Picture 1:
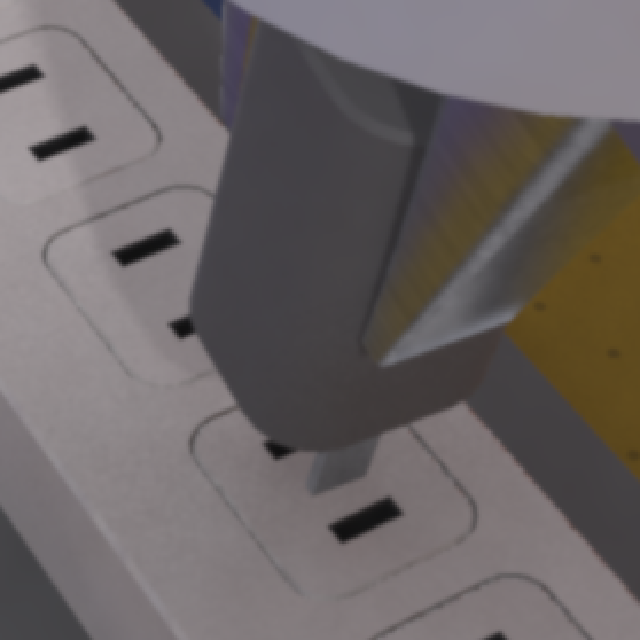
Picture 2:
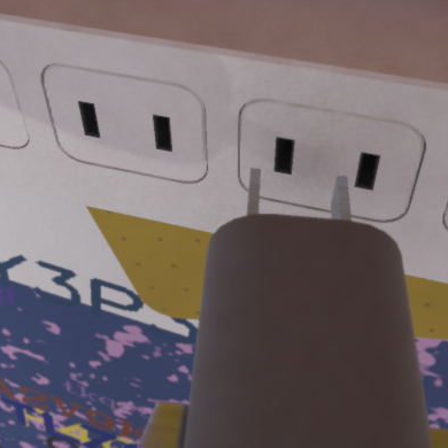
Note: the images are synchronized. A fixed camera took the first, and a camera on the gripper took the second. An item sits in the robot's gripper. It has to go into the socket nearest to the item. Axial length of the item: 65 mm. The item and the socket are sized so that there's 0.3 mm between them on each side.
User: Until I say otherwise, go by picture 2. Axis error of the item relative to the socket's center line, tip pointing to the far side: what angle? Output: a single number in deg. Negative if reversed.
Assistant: 4

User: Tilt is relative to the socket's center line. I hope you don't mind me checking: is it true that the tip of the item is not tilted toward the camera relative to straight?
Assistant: Yes

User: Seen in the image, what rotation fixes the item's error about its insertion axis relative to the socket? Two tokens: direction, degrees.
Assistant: anticlockwise 3

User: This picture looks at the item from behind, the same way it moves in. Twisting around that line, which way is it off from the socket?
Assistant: Clockwise.

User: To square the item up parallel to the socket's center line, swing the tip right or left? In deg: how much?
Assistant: 11 deg right

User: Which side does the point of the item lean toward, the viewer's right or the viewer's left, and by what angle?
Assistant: The viewer's left, 11°

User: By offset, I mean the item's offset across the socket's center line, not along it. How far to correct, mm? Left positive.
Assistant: -3 mm

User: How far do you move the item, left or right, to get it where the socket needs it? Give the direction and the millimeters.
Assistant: 3 mm right

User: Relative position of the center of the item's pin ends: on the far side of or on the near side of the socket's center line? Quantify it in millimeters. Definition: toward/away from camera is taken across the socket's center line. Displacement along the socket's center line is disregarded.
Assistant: 2 mm to the far side

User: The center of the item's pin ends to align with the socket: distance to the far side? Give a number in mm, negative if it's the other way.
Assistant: -2

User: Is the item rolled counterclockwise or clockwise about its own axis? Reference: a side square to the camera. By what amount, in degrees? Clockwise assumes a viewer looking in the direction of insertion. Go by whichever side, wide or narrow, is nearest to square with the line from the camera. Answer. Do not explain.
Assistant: 7 deg clockwise
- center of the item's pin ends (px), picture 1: x=305, y=433
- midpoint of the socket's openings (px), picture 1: x=332, y=478
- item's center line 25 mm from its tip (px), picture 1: x=352, y=292
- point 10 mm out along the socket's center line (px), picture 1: x=336, y=414
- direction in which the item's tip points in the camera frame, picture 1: [-0.19, 0.60, 0.78]
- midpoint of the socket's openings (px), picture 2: x=325, y=163
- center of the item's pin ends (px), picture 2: x=296, y=185
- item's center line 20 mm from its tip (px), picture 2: x=297, y=295
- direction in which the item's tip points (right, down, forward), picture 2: [0.08, -0.65, 0.75]
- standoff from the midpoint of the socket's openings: 4 mm
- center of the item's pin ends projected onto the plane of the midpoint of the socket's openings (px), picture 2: x=301, y=165
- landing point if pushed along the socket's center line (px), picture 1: x=304, y=460

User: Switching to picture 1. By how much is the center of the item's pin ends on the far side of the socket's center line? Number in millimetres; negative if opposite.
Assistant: 2
